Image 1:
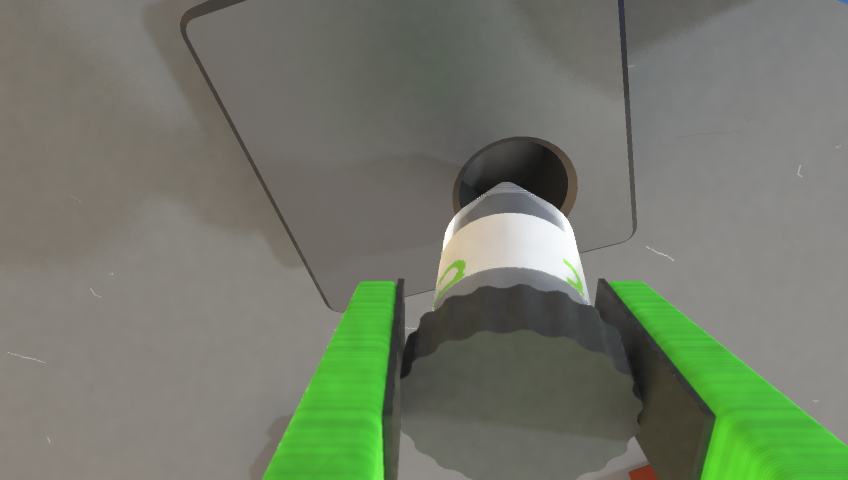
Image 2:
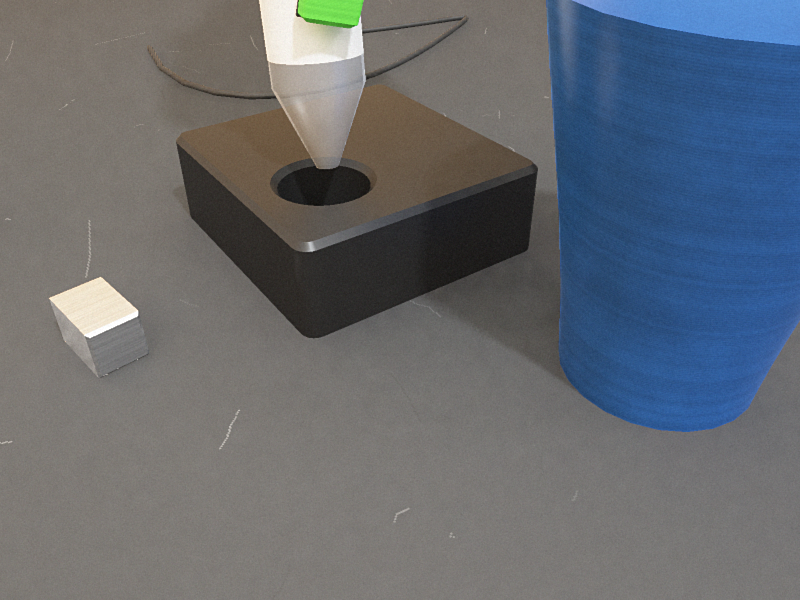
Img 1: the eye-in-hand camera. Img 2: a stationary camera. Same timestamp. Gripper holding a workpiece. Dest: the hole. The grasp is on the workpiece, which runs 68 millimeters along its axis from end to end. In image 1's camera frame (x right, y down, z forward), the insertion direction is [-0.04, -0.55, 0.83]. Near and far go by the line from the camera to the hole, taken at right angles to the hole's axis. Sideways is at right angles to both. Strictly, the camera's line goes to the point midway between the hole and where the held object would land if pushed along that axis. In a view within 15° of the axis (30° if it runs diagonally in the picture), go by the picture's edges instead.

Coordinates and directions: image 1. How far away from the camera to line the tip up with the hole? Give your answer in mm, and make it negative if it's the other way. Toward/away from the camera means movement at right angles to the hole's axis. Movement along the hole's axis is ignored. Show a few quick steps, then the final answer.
Image 1: tip at (506, 194), hole at (514, 195)
Image 2: tip at (327, 165), hole at (323, 179)
Let g be the gap along the axis, d the offset away from image 1's camera, and s the offset to the right in image 1
s ≈ -1.9 mm
In image 1 it looks -1.3 mm out along the axis: 0.51 g + 0.86 d + 0.01 s = -1.3
In image 2 it looks 4.4 mm out along the axis: 0.89 g - 0.26 d - 0.37 s = 4.4
Solving: g = 3.2 mm, d = -3.4 mm
=> 3.4

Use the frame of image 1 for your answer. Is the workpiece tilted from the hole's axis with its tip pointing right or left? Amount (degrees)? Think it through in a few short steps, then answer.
Tip at (506, 194)
50 mm back along its center line: (510, 329)
If it were straight, that would be at (555, 329)
The difference has a component of 42.1 px left
At about 5.75 px/mm, that's 42.1 / 5.75 = 7.3 mm
Its rear end leans asin(7.3 / 50) = 8° that way, so its tip points right
=> right, 8 degrees
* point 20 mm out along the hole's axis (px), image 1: (531, 236)
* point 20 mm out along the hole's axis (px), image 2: (319, 119)
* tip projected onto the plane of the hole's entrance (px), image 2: (328, 174)
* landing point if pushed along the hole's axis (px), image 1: (504, 188)

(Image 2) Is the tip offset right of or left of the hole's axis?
right

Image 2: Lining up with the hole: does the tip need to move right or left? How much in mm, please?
left, 1.6 mm
